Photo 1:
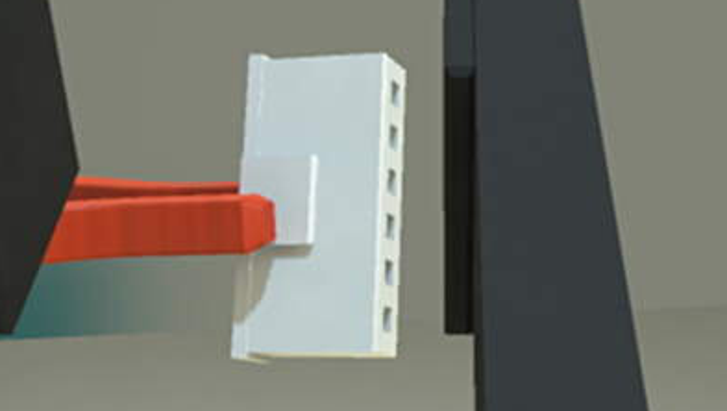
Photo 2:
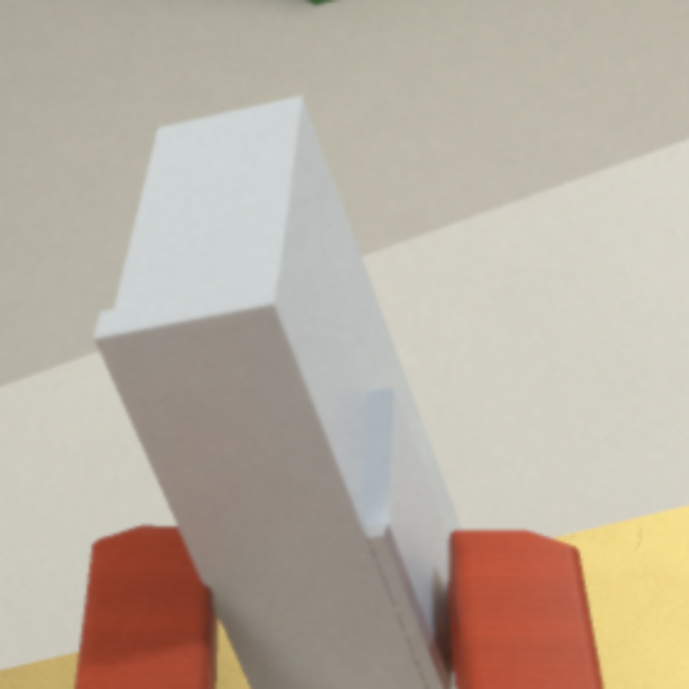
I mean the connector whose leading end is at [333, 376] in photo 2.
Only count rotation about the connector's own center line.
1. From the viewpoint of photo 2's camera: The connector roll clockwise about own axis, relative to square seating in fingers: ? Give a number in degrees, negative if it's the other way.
-17
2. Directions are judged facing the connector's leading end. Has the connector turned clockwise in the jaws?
Yes
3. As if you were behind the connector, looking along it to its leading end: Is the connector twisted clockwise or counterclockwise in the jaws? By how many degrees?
Counterclockwise, 17°
